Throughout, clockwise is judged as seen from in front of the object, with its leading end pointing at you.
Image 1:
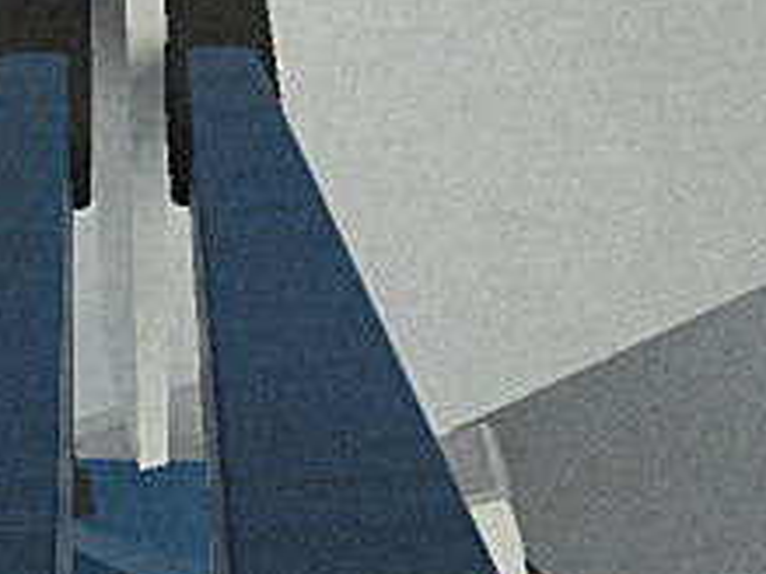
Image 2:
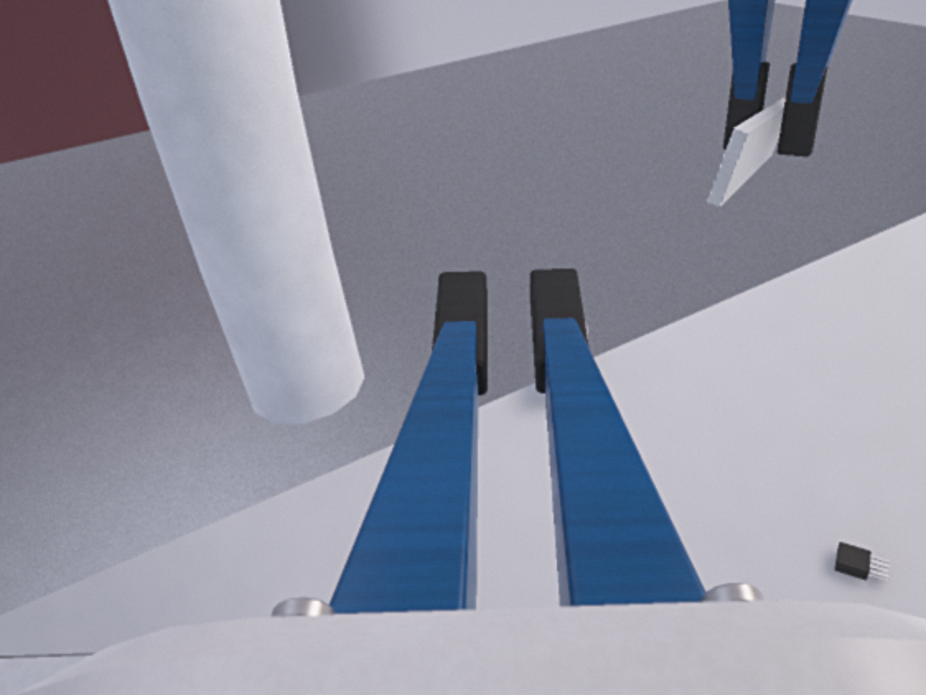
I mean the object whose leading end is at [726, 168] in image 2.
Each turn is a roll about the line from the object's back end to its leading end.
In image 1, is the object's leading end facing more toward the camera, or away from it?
away

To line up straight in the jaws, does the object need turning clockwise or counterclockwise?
counterclockwise
